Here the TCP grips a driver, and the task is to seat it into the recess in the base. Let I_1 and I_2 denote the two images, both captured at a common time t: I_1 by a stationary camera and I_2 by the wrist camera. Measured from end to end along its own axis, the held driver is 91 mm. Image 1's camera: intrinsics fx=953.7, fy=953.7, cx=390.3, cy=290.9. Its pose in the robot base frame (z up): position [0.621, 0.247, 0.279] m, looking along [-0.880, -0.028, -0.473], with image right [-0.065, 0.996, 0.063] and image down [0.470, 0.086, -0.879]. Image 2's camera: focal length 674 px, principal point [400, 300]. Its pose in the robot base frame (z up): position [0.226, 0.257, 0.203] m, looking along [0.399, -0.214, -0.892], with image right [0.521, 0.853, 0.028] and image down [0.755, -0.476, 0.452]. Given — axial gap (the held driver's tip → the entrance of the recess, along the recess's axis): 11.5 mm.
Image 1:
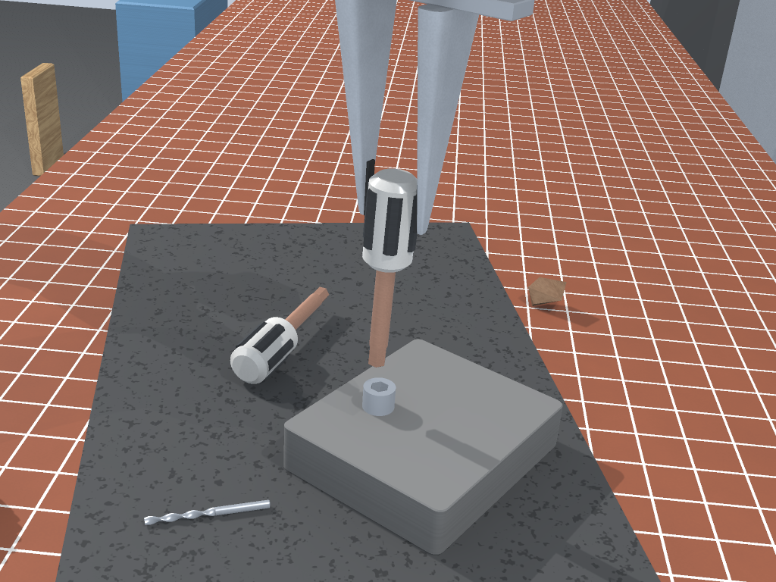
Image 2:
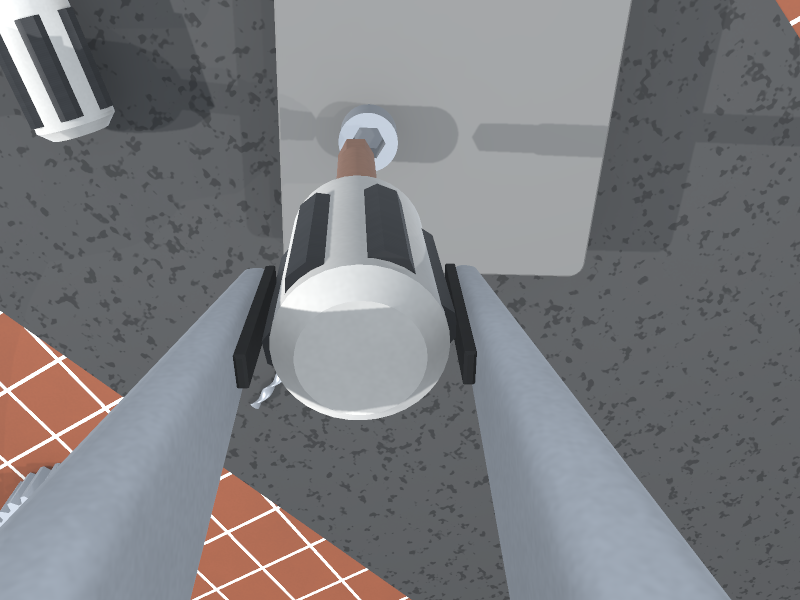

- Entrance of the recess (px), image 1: [379, 386]
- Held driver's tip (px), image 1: [376, 363]
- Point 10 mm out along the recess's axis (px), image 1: [380, 368]
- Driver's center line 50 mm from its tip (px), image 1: [386, 265]
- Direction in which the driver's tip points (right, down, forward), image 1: [-0.09, 0.87, 0.49]
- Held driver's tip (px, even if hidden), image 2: [356, 153]
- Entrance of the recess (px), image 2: [368, 143]
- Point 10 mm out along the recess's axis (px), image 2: [367, 153]
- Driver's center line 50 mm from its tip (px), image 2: [357, 230]
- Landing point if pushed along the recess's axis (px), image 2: [357, 142]
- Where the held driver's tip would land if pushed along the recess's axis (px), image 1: [375, 384]
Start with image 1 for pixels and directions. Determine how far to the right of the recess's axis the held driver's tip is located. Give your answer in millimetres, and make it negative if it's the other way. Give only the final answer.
-2.1
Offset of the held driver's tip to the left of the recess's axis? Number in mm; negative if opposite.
2.1
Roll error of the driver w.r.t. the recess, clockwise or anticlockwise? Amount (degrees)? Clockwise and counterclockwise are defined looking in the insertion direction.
Anticlockwise, 3 degrees
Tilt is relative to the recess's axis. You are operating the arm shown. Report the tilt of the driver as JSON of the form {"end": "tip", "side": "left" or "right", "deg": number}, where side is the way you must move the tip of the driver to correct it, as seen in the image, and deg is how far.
{"end": "tip", "side": "right", "deg": 2}
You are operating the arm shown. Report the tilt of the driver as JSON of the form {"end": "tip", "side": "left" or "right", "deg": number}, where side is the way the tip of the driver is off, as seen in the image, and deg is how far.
{"end": "tip", "side": "left", "deg": 2}
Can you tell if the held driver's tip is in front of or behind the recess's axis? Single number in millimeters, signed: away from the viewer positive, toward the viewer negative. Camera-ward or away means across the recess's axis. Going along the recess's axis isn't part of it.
1.7
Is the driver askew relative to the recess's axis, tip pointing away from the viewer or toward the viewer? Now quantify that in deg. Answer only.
Away, 1 degree
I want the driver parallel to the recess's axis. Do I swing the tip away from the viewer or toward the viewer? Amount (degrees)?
Toward, 1 degree
